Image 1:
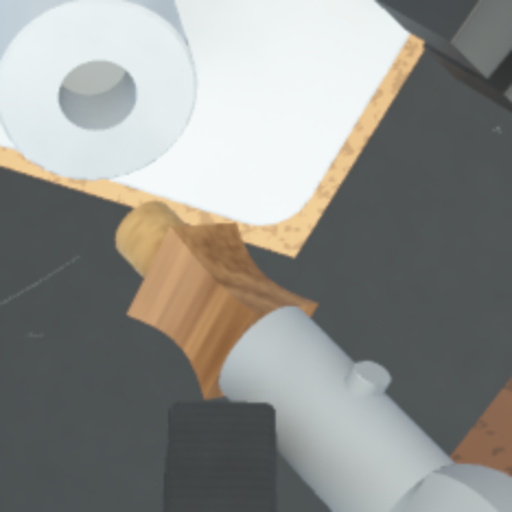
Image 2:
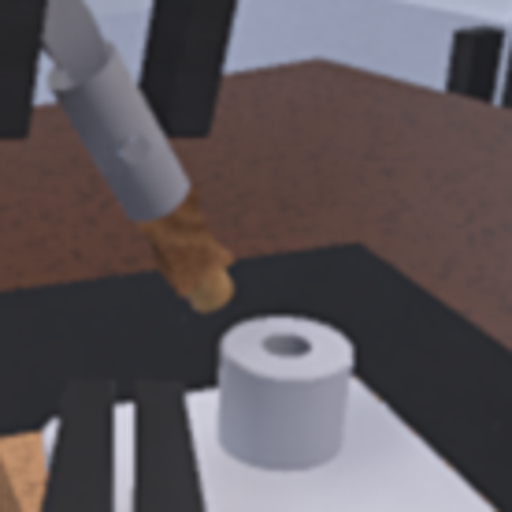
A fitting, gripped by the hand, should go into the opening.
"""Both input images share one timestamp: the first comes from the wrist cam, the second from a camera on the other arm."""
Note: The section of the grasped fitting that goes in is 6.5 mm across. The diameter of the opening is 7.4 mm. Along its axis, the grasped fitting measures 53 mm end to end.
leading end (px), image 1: (141, 226)
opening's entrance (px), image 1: (97, 96)
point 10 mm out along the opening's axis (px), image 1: (110, 155)
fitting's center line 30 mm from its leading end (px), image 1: (341, 434)
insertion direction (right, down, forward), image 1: [-0.17, -0.70, 0.69]
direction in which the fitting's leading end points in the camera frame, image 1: [-0.61, -0.68, 0.42]
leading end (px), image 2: (213, 296)
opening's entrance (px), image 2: (286, 345)
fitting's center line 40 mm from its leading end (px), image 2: (78, 61)
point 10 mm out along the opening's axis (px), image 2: (292, 280)
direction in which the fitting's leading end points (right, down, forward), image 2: [0.44, 0.63, 0.64]
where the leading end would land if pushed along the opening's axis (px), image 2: (211, 326)
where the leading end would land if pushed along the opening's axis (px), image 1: (134, 198)
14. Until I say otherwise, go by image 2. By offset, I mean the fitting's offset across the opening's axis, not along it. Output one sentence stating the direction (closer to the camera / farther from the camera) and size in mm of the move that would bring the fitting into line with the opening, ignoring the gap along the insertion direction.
Move it 4.9 mm closer to the camera.
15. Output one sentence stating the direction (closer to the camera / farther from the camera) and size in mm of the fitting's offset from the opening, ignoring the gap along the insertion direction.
The fitting is 4.9 mm farther from the camera.
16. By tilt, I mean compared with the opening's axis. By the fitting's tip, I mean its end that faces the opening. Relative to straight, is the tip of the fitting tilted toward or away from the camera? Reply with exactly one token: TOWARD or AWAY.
AWAY
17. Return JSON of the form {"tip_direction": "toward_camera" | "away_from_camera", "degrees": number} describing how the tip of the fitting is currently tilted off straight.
{"tip_direction": "away_from_camera", "degrees": 16}
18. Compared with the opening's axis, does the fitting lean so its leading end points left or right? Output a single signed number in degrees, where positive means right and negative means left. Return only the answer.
25
